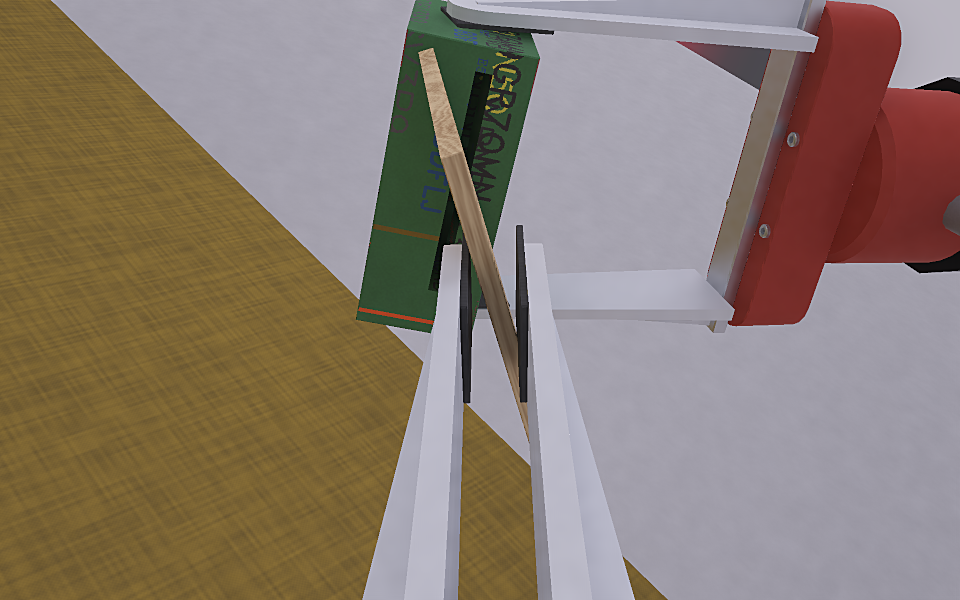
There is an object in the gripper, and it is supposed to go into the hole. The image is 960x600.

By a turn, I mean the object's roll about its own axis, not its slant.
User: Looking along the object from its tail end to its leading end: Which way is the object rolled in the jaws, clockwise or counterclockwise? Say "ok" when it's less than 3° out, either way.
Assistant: counterclockwise

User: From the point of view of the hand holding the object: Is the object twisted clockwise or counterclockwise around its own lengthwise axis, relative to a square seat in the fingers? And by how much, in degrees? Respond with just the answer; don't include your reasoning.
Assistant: counterclockwise, 14.1°

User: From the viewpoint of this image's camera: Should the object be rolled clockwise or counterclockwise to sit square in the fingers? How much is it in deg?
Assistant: clockwise, 14.1°
